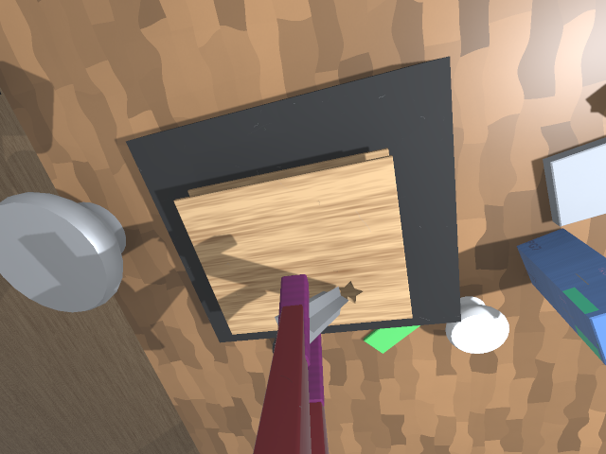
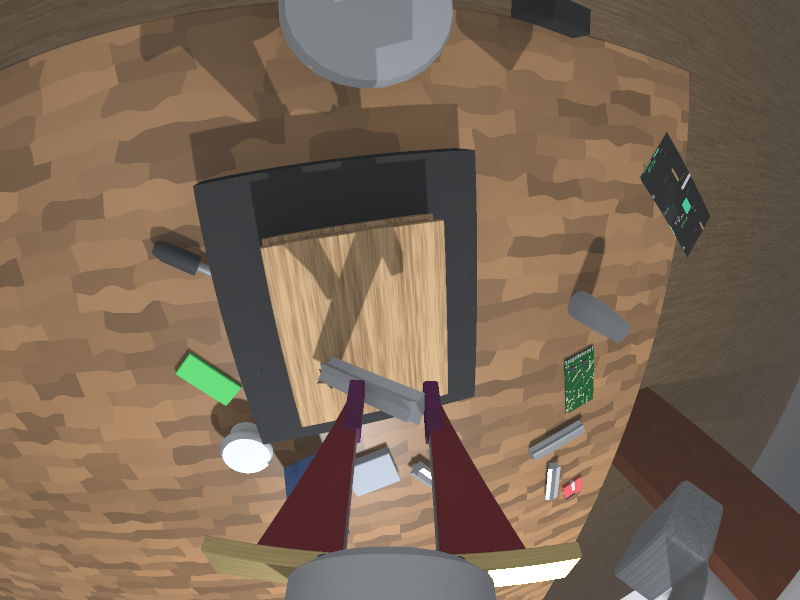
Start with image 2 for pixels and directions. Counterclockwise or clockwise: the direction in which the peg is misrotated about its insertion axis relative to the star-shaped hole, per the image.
clockwise
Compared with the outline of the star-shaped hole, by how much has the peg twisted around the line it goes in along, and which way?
Clockwise, 5°.
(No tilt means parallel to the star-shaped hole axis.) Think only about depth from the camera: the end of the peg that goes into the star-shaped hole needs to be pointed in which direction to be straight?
Toward the camera
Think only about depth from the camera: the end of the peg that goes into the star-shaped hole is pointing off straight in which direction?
Away from the camera
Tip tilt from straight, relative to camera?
5° away from the camera.
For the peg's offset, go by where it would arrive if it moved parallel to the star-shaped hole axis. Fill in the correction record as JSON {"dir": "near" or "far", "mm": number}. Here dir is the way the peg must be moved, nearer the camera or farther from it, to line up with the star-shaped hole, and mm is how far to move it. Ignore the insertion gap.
{"dir": "far", "mm": 7}
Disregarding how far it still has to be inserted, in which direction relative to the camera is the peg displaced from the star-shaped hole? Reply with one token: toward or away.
toward
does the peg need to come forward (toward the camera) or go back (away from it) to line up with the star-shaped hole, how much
back, 7 mm
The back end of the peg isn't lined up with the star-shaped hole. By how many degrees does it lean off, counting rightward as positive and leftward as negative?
+30°
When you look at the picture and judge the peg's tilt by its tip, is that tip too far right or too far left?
The tip is too far left.
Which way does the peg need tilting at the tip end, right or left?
Right
